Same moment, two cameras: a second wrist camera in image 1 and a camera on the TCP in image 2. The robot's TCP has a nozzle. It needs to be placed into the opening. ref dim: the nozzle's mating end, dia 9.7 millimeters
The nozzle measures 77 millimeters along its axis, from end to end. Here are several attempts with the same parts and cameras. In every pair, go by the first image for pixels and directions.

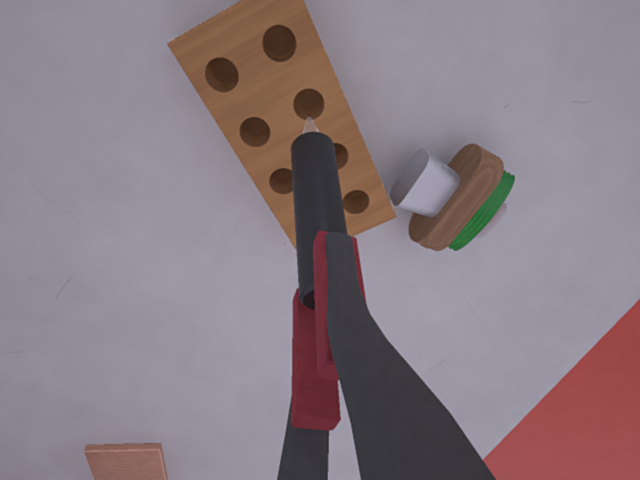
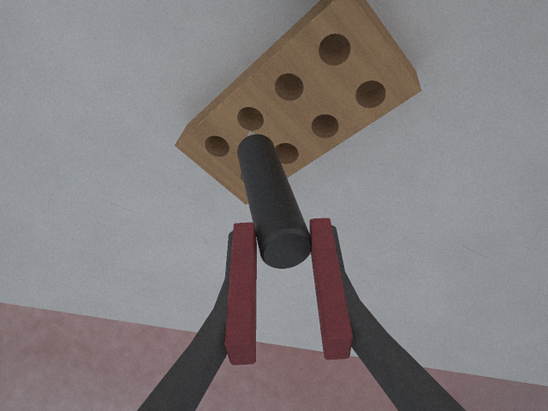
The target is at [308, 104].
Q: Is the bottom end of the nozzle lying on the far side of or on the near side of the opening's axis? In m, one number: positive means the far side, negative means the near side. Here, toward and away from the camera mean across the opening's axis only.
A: 0.0021

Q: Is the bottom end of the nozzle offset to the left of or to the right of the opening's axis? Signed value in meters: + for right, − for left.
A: -0.0011

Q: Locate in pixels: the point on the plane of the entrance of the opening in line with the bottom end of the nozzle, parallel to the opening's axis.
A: [307, 110]

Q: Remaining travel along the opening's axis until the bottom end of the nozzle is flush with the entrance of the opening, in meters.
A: 0.0120 m

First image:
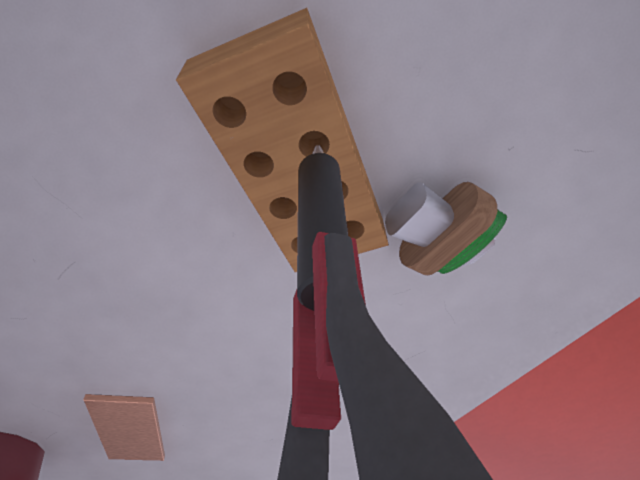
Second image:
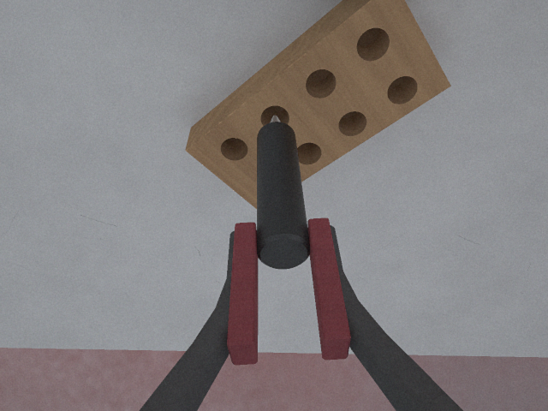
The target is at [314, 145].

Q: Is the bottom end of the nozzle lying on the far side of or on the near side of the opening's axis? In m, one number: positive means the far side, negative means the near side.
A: 0.0005

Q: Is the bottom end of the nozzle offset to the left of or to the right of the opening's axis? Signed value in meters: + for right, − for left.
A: 0.0014

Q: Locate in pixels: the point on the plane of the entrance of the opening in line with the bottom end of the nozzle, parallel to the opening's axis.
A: [317, 145]

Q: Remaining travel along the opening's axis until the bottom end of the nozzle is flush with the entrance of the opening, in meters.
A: 0.0012 m

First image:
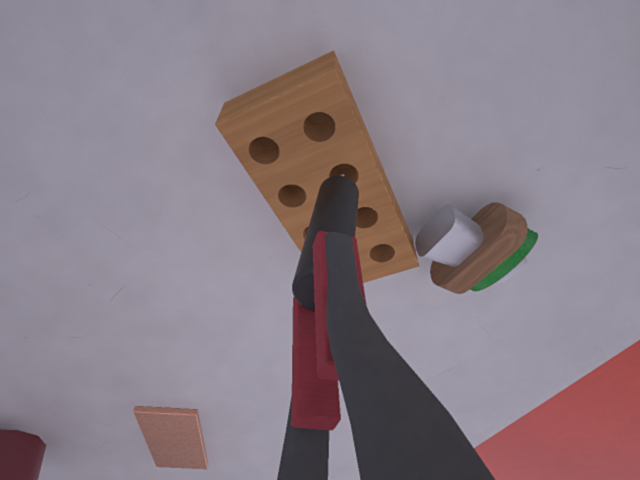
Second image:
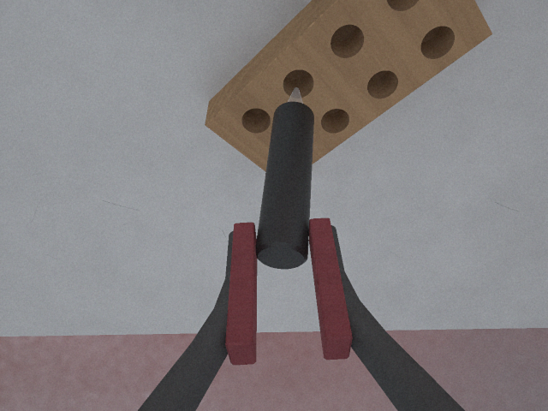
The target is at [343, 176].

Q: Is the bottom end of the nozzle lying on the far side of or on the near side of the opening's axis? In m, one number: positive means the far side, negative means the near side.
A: -0.0013

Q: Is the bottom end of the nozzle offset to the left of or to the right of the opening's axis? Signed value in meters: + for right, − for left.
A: -0.0007

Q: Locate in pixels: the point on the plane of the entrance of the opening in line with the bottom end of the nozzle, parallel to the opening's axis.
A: [341, 173]

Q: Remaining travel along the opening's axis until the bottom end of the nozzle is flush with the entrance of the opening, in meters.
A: 0.0019 m

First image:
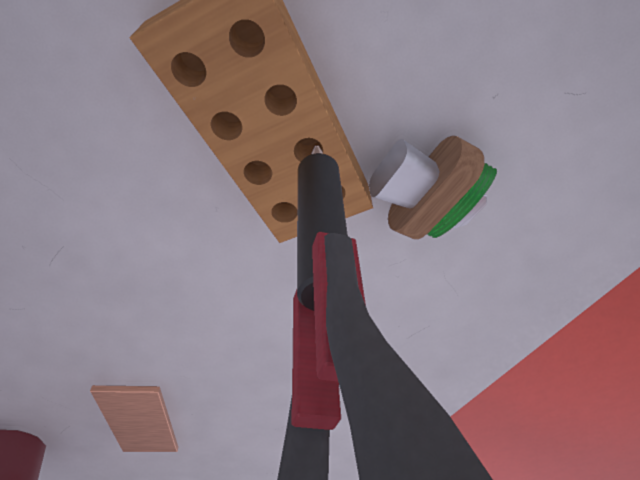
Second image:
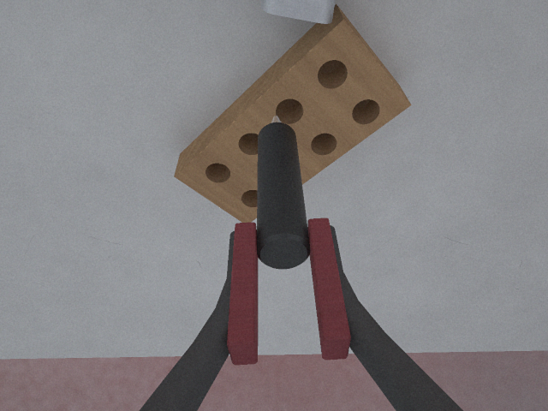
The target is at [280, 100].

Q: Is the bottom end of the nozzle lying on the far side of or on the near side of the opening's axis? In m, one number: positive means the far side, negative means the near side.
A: 0.0163

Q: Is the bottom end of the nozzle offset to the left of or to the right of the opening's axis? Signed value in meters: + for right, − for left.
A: 0.0142

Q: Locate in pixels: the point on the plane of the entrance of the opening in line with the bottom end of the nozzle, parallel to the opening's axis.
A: [316, 138]

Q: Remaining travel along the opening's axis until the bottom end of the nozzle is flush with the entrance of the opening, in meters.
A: 0.0074 m

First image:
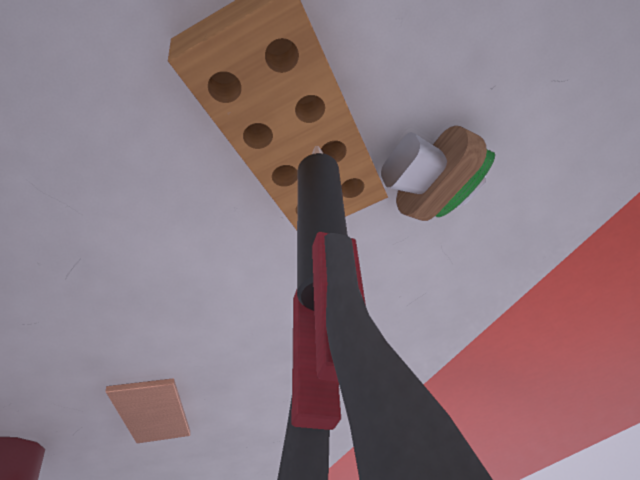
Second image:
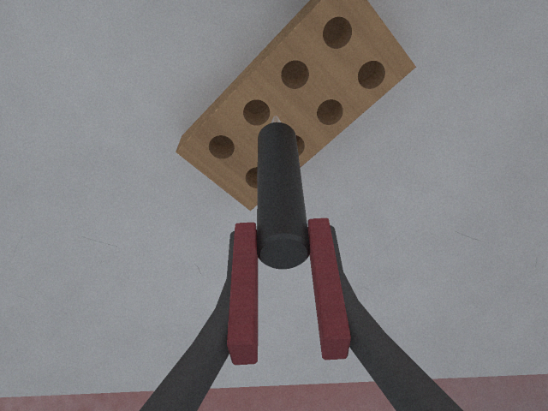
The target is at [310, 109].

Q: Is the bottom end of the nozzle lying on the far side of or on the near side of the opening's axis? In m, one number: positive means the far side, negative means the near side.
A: 0.0084

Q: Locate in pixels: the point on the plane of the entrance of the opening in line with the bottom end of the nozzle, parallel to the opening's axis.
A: [310, 127]

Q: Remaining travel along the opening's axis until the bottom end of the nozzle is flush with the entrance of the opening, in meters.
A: 0.0150 m

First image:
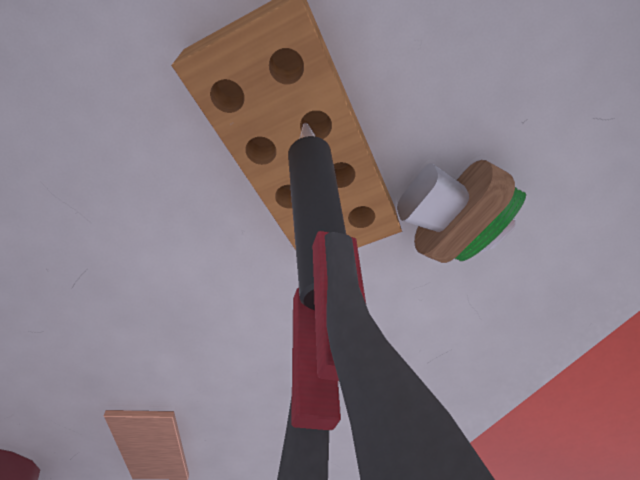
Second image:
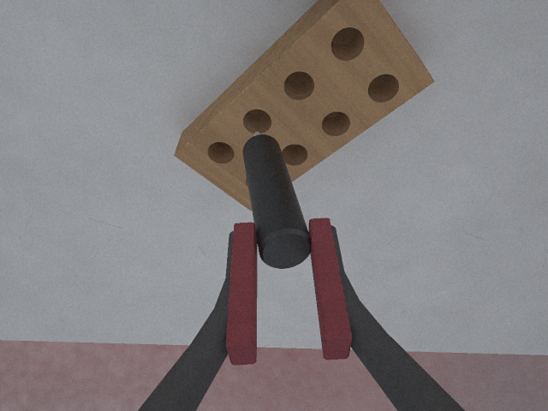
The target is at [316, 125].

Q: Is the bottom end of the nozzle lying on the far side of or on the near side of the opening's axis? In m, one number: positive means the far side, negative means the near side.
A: -0.0016

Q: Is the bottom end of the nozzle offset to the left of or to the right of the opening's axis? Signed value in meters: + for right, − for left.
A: -0.0040

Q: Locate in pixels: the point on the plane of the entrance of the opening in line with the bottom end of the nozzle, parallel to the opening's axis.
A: [305, 122]

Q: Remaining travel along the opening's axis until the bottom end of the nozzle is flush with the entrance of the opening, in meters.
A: 0.0027 m
